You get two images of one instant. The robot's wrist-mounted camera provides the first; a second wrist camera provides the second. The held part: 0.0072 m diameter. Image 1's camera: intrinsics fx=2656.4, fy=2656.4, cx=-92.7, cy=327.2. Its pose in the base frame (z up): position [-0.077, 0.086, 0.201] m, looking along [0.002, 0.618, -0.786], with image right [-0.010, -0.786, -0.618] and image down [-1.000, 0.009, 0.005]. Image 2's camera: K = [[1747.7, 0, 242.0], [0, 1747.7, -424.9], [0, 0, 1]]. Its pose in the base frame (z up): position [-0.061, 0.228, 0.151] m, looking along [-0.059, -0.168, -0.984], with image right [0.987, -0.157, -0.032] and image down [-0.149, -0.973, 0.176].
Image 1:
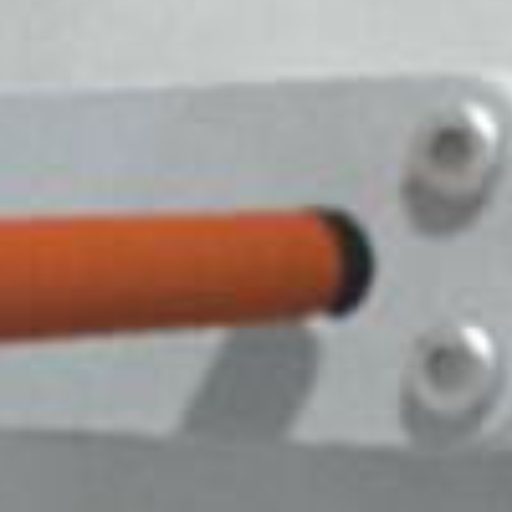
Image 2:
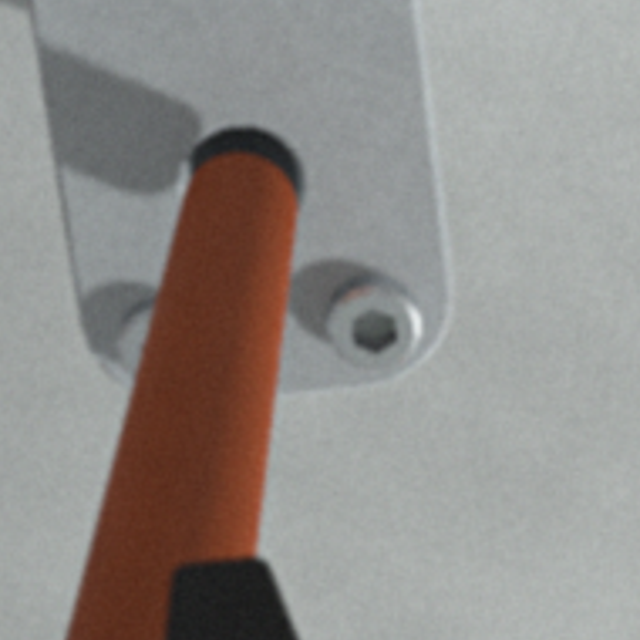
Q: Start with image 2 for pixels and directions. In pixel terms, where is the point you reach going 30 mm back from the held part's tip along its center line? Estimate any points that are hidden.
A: (181, 510)

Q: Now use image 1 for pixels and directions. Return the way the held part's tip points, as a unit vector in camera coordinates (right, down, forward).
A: [0.68, -0.05, 0.73]

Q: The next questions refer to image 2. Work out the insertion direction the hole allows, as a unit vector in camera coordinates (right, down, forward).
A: [0.03, -0.18, 0.98]

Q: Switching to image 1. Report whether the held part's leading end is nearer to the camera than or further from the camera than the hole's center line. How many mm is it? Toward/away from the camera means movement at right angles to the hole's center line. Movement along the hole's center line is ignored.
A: further, 0.1 mm

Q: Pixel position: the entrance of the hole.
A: (319, 266)

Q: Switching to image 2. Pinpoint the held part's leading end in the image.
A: (239, 208)

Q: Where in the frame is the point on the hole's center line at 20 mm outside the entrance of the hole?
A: (229, 378)

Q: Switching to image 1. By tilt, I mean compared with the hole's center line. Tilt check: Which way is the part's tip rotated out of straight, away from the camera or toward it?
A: The tip is rotated 5° toward the camera.

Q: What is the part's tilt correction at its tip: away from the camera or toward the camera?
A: The tip needs 5° away from the camera.

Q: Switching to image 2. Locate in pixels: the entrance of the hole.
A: (241, 182)

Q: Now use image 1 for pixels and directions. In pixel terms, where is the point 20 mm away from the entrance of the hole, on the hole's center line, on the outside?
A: (151, 262)

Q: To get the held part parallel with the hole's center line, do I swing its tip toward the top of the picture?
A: no

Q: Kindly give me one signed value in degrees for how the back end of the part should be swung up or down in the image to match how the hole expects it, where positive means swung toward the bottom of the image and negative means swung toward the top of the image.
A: -3°

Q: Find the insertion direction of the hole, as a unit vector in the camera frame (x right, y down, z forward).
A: [0.62, 0.00, 0.79]

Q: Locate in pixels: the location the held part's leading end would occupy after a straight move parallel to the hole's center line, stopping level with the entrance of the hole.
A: (318, 266)

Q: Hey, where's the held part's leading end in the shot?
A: (293, 266)

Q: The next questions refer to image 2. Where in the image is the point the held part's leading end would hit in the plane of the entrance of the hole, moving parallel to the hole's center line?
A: (241, 181)

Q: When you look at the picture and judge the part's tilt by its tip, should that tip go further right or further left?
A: The tip should go further left.

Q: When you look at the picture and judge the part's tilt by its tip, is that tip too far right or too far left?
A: The tip is too far right.
